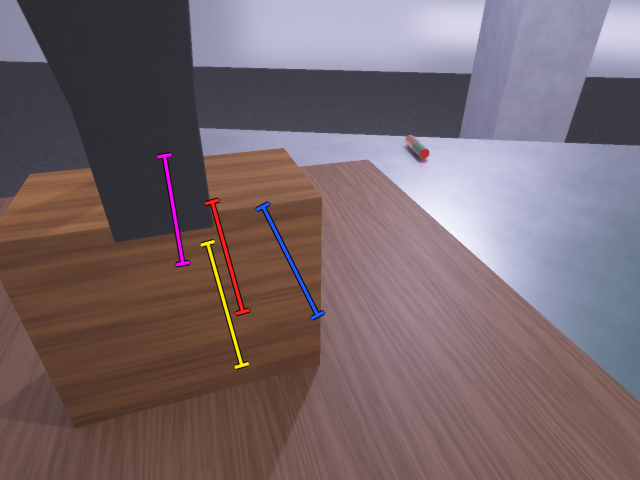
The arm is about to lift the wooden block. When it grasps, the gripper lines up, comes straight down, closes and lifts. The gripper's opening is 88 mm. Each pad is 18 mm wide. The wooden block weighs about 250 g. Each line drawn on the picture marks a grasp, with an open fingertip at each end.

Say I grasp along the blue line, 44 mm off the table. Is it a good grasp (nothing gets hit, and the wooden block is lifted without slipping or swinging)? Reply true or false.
true
